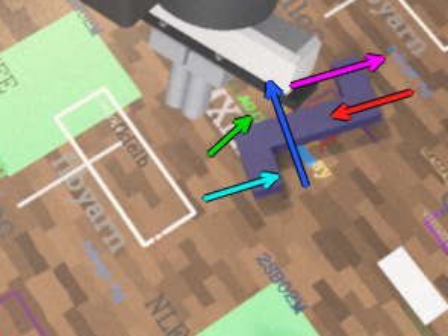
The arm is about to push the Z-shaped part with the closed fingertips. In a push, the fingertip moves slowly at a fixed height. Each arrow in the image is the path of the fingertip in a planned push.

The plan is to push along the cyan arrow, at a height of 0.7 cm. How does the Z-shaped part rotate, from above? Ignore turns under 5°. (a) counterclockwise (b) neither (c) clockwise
a
